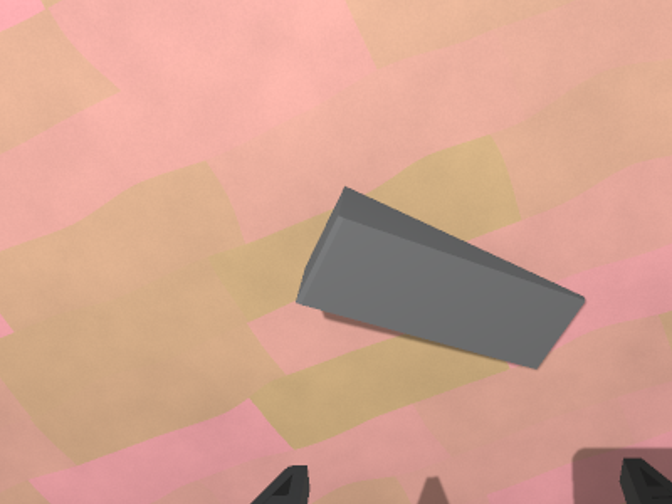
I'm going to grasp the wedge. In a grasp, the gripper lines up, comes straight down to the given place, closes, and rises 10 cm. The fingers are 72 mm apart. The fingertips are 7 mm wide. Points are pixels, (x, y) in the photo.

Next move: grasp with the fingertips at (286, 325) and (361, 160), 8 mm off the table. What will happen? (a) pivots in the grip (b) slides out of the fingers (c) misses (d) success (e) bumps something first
d
